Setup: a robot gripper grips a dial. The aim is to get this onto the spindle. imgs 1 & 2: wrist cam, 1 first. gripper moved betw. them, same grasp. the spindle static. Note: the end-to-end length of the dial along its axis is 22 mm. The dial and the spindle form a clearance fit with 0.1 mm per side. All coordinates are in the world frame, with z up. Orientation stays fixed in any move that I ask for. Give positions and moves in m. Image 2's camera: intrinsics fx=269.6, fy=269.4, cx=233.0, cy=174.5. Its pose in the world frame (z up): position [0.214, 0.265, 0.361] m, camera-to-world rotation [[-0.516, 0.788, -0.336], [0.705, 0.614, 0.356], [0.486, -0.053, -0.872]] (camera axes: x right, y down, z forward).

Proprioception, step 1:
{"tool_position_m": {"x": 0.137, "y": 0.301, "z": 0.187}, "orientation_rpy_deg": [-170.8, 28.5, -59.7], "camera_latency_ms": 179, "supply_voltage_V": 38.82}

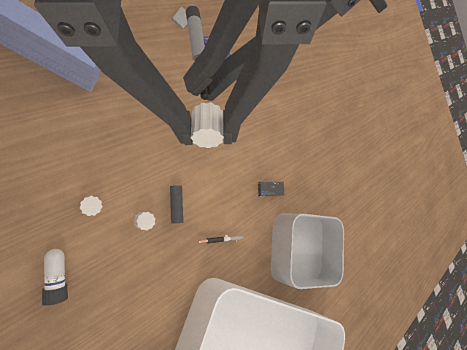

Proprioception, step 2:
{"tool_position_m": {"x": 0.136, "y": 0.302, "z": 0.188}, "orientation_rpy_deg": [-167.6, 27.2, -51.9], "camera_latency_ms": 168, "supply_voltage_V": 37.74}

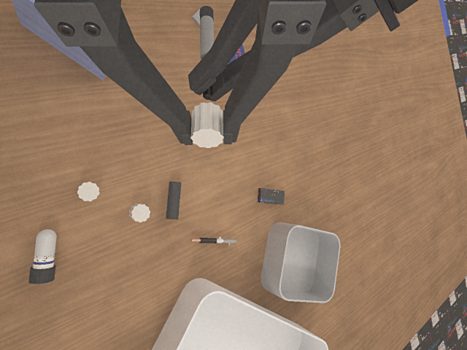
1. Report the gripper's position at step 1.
{"x": 0.137, "y": 0.301, "z": 0.187}
